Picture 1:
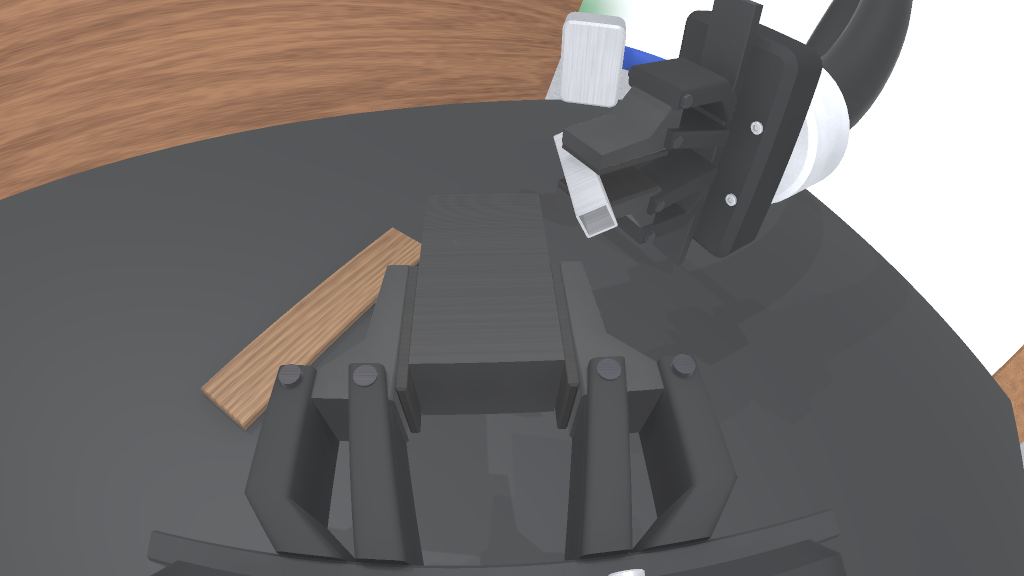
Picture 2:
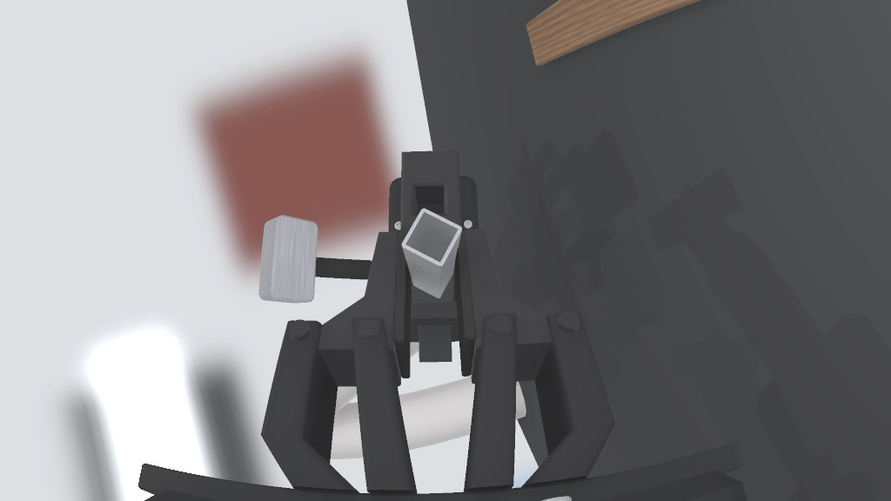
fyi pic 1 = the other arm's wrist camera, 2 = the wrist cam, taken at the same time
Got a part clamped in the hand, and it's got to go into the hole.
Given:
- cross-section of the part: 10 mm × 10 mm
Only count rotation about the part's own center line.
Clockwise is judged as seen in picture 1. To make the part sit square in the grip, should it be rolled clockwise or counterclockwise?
clockwise
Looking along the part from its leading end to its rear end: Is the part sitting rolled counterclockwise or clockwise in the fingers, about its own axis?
counterclockwise
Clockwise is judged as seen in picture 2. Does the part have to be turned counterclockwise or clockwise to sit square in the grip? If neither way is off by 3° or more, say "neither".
counterclockwise
